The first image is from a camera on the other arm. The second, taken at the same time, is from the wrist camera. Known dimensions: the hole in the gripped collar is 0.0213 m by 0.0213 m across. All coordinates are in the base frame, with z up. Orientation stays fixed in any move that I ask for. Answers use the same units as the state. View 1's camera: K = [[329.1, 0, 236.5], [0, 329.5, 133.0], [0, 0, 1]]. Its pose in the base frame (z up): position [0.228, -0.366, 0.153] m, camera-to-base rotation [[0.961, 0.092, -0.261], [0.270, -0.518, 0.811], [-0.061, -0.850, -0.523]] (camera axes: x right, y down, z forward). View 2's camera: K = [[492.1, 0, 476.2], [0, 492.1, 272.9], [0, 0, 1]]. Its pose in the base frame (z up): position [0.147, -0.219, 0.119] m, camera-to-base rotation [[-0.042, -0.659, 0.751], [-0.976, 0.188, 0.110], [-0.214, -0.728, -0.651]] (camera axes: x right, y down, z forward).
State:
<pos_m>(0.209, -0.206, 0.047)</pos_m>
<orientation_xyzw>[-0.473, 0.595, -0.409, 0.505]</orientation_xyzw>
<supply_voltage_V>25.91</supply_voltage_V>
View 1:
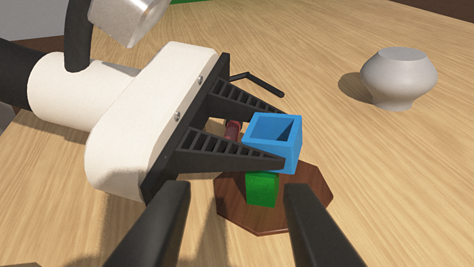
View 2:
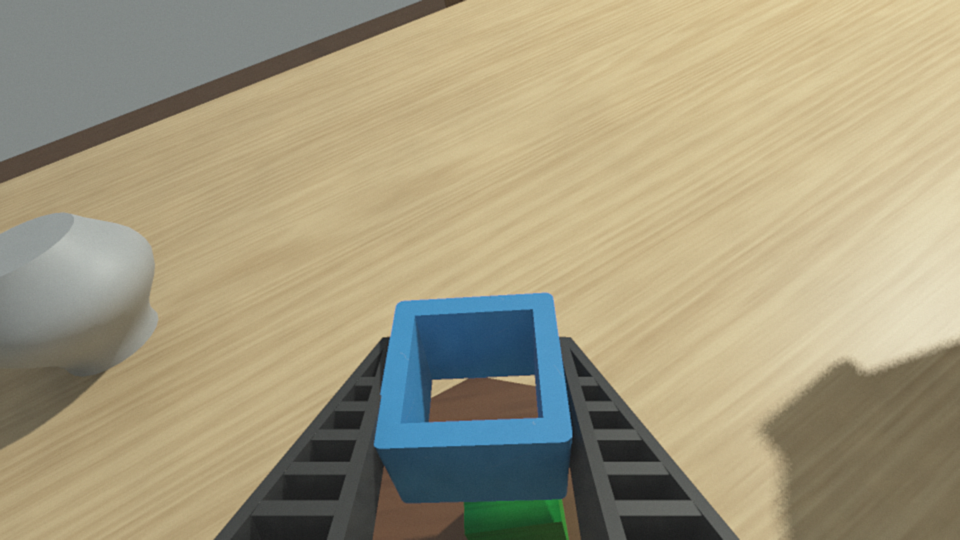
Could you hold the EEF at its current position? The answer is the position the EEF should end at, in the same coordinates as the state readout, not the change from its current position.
(0.209, -0.206, 0.047)
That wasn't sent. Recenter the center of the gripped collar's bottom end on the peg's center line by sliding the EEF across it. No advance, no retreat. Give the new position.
(0.202, -0.209, 0.047)
